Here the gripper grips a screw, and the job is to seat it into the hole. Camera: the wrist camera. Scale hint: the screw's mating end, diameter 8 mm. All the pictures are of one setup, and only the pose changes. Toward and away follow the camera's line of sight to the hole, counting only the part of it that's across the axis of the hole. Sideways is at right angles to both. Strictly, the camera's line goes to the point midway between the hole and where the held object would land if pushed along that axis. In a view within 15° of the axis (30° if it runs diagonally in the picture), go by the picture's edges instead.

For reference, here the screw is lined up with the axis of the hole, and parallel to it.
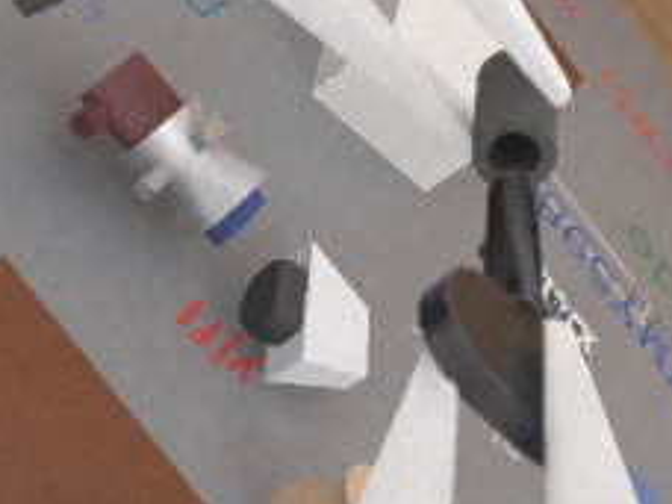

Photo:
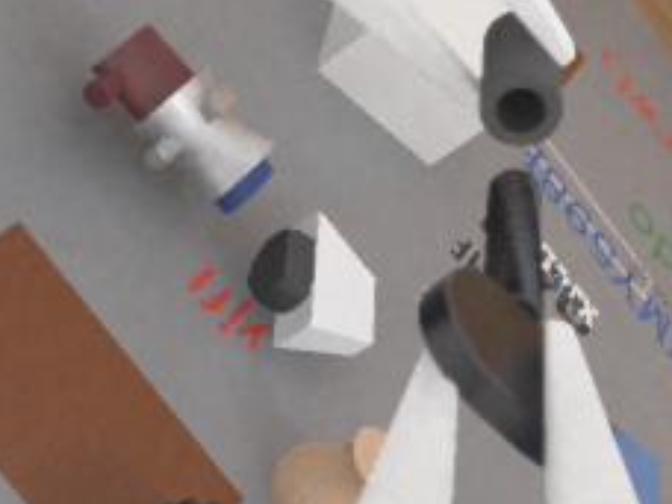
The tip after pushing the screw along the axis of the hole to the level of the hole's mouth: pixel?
(515, 124)

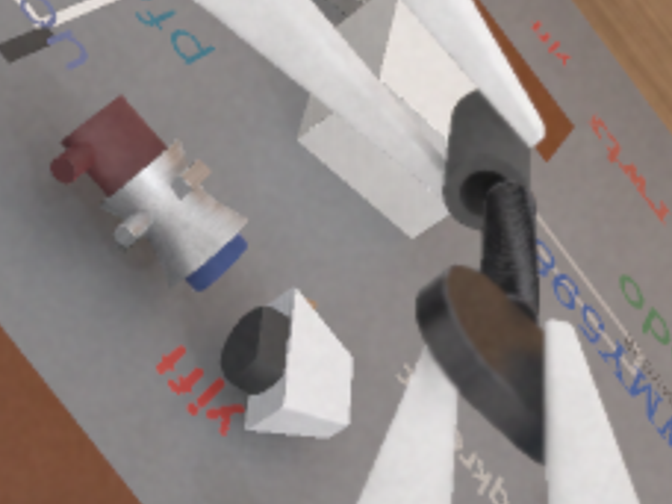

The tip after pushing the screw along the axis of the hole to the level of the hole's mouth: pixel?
(510, 181)

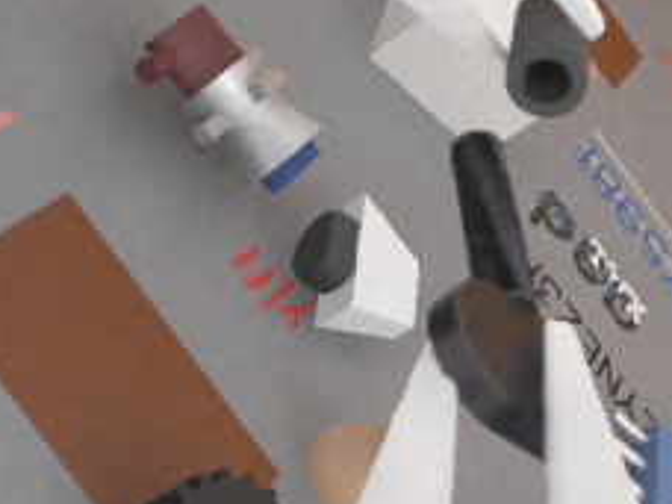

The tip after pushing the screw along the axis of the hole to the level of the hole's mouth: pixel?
(490, 74)

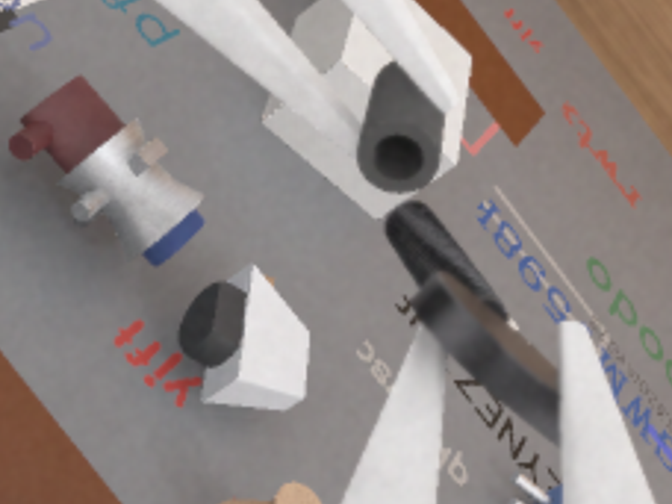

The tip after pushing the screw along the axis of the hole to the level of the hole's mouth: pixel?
(418, 163)

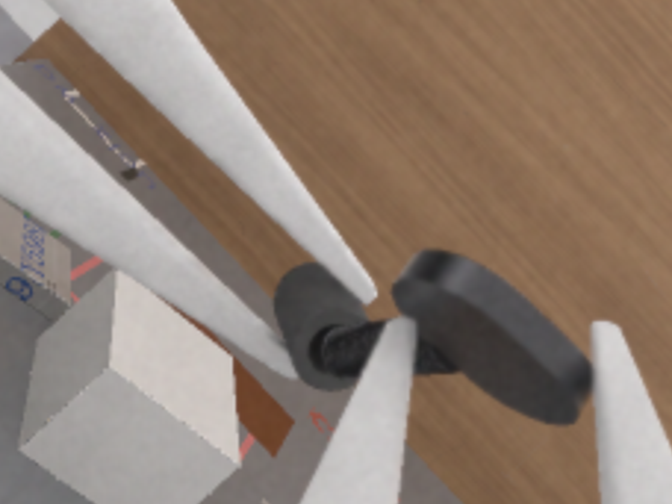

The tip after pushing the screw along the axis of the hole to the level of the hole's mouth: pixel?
(335, 328)

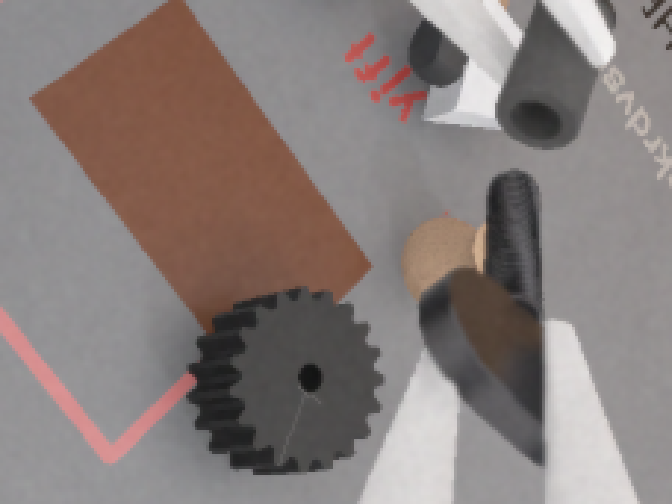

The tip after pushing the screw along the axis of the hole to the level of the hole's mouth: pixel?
(536, 130)
